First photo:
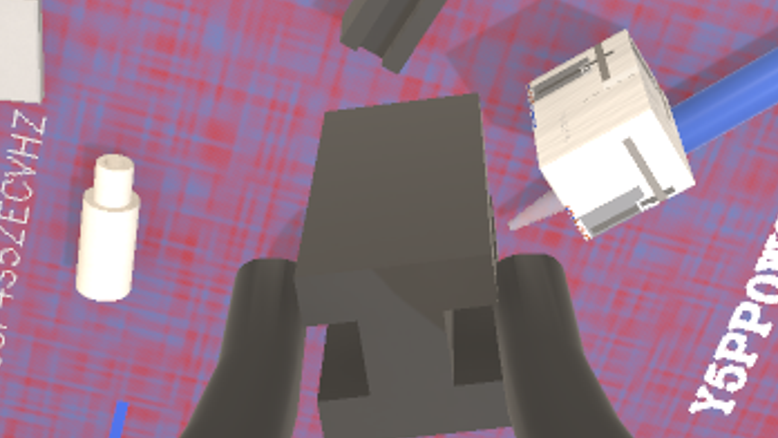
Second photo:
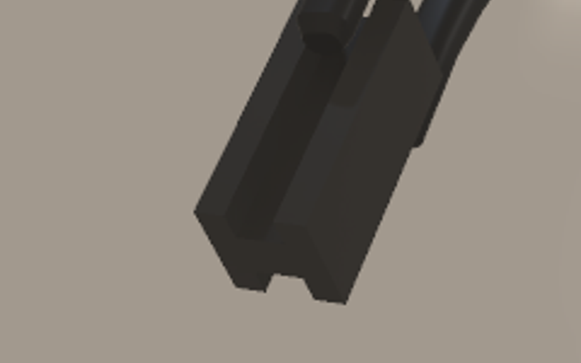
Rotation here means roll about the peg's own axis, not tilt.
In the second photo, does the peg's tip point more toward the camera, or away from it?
Toward

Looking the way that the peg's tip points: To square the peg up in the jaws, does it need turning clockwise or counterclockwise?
Clockwise

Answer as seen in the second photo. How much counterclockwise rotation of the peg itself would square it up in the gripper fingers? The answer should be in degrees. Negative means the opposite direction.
7.0
